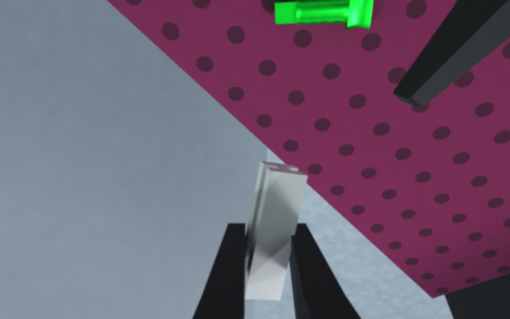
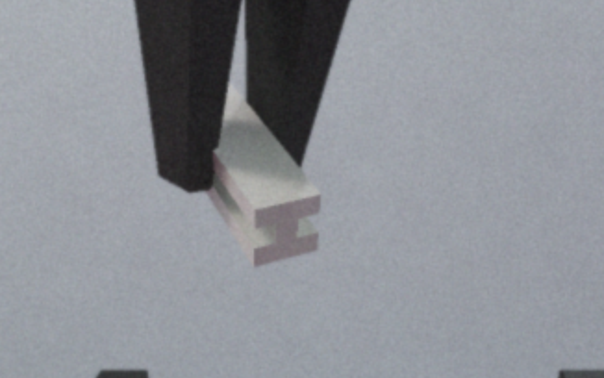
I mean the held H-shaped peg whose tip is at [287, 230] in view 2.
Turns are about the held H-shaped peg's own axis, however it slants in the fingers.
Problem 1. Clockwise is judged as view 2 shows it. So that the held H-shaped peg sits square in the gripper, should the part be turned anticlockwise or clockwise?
clockwise

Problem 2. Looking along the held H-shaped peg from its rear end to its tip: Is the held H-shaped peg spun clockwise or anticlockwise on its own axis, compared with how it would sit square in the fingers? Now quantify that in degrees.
clockwise, 13.3°

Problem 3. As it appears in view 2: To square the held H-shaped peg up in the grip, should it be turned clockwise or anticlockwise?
clockwise
